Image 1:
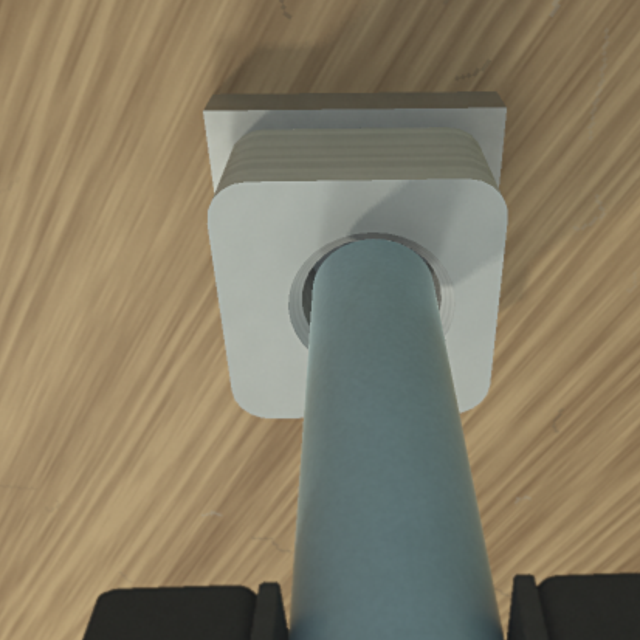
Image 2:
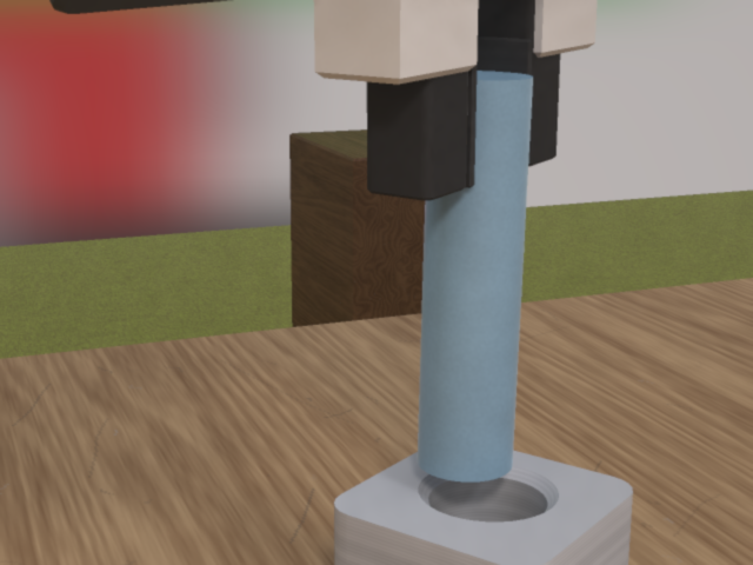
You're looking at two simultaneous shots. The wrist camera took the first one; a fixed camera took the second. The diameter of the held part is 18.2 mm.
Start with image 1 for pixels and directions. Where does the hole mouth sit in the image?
[372, 307]

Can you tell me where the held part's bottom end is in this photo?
[373, 293]

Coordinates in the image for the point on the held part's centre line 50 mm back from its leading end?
[391, 582]

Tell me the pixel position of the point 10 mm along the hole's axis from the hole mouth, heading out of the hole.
[374, 343]

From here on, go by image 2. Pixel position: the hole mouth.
[488, 490]

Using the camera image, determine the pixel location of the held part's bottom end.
[464, 462]

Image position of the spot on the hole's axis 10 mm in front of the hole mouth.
[489, 441]

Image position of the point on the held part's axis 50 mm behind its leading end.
[475, 205]

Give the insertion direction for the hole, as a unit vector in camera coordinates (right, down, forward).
[0.00, 0.97, 0.25]

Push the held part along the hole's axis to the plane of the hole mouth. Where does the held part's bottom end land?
[464, 483]

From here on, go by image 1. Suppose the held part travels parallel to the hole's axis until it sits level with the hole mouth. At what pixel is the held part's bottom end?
[372, 278]

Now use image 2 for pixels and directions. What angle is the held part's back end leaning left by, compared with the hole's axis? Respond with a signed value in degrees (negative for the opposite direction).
-1

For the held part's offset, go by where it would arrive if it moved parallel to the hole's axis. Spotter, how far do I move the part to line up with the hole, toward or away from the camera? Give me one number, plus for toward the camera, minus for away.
+2.9 mm

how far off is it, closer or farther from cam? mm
farther, 2.9 mm
